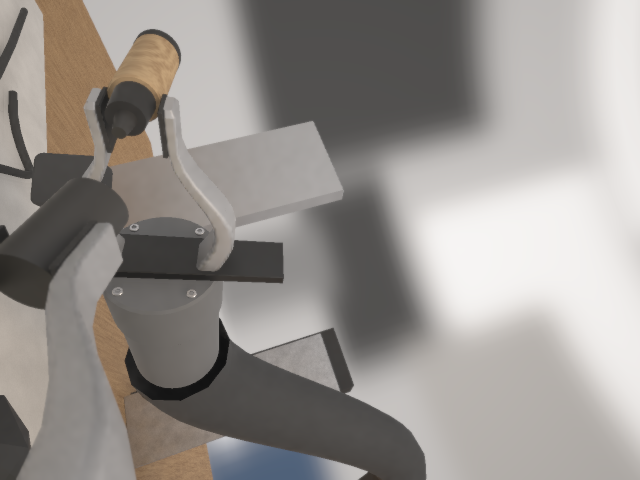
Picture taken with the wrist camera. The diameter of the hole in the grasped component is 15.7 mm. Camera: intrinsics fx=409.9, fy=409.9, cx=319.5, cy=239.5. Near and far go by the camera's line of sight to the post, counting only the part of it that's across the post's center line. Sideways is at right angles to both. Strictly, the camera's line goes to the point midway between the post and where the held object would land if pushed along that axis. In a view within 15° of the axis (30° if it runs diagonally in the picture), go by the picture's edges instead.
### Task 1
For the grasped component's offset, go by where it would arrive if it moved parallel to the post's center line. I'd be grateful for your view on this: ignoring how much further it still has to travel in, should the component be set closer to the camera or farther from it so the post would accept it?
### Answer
closer
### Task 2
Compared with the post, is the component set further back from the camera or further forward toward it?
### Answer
Further back
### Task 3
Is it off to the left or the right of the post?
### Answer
right
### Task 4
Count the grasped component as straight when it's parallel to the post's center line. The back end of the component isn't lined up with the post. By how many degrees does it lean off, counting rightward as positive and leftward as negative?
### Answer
-12.5°
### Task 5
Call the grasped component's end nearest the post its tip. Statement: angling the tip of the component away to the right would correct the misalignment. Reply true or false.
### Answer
false
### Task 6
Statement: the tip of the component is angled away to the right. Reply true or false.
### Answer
true
